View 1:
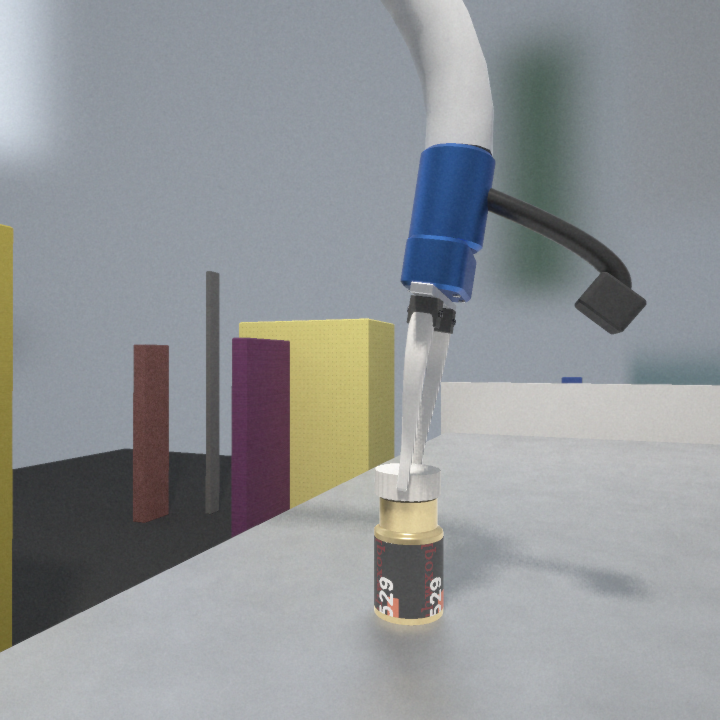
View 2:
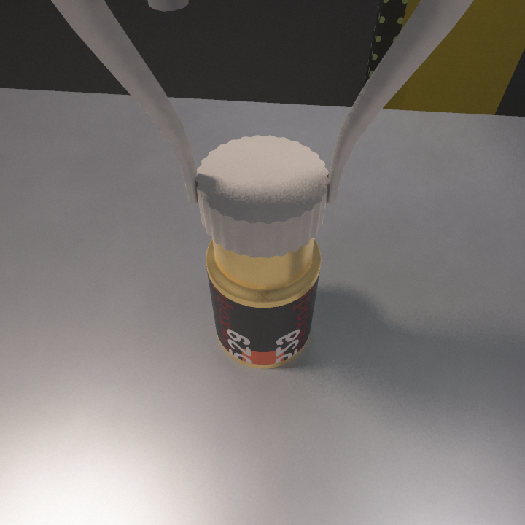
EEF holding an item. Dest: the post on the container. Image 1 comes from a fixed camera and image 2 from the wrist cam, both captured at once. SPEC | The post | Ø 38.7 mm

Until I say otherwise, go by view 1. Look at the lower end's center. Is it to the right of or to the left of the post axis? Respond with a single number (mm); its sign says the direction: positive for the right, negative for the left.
-0.6
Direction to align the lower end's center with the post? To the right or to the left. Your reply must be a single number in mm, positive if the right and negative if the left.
0.6
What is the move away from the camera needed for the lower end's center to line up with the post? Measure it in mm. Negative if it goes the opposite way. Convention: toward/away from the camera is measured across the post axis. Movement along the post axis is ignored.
0.3
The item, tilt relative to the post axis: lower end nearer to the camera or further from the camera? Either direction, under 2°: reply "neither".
neither
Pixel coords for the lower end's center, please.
(407, 493)
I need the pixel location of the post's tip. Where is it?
(408, 495)
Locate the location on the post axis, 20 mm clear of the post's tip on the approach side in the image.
(408, 465)
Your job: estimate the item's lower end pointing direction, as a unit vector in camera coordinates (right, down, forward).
[-0.01, 1.00, 0.00]
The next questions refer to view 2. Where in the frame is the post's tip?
(263, 213)
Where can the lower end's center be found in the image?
(262, 210)
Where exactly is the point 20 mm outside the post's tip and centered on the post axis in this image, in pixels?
(263, 170)
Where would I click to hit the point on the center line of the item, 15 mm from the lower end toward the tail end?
(262, 178)
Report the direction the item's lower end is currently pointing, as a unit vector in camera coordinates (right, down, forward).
[0.00, 0.62, 0.78]
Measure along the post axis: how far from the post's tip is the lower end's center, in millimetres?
1.2 mm
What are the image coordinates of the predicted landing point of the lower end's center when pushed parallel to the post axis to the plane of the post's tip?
(262, 212)
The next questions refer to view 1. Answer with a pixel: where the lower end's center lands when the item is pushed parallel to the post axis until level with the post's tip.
(407, 495)
